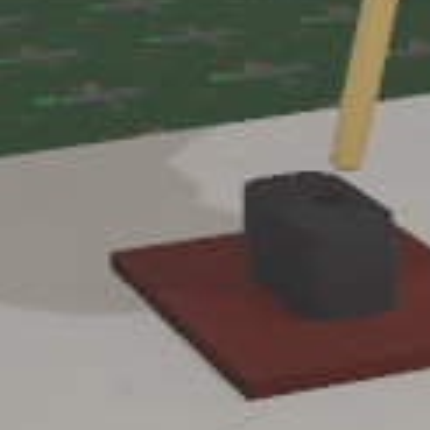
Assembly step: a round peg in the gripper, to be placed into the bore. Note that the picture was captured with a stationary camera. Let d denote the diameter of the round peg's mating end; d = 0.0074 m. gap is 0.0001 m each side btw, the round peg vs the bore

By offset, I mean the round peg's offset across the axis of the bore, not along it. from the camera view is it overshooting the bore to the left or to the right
to the right
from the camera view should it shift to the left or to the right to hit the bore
to the left
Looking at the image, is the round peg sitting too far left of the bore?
No
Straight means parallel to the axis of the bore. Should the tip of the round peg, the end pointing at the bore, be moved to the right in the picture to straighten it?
Yes
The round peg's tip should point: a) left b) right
b
